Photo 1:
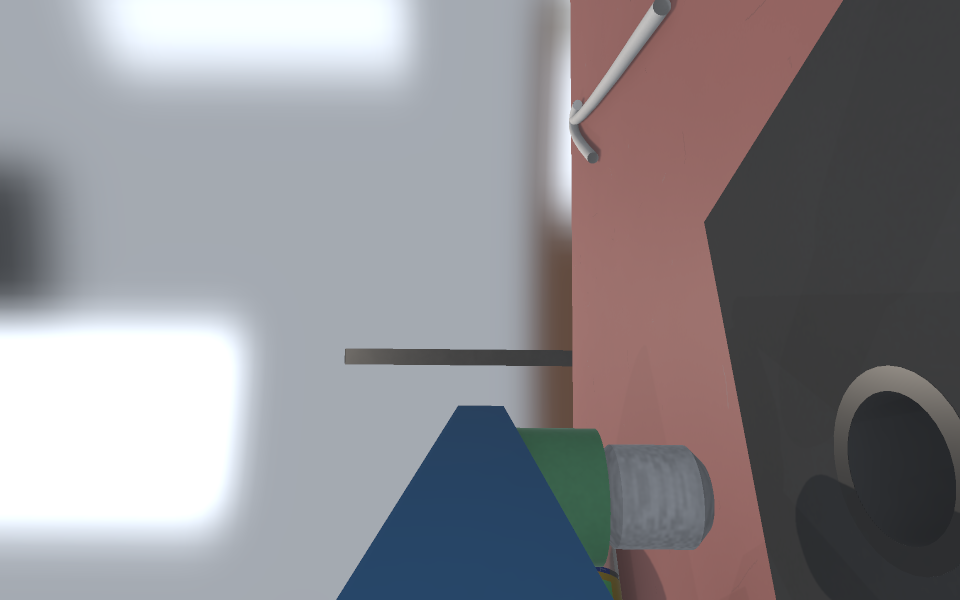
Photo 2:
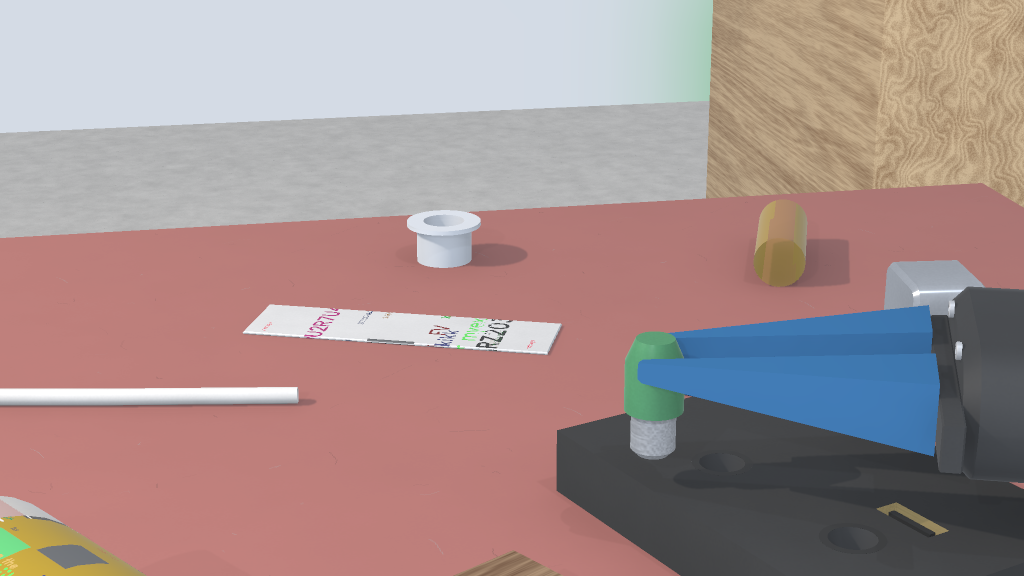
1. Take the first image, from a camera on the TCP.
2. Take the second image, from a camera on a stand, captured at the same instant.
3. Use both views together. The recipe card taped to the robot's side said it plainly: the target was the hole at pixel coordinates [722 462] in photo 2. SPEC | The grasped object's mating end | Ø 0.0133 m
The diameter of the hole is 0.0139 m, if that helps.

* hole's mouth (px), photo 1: x=895, y=466
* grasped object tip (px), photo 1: x=700, y=496
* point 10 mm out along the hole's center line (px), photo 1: x=787, y=465
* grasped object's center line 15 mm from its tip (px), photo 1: x=588, y=495
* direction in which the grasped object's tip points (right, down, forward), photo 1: [1.00, 0.01, 0.00]
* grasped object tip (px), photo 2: x=652, y=453
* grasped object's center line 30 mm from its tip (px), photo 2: x=655, y=357
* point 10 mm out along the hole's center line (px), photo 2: x=723, y=432
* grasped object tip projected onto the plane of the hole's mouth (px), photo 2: x=651, y=481
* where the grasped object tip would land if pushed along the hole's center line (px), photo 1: x=768, y=496

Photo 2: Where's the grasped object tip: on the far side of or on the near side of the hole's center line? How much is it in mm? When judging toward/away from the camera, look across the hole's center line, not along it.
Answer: near side, 15.5 mm
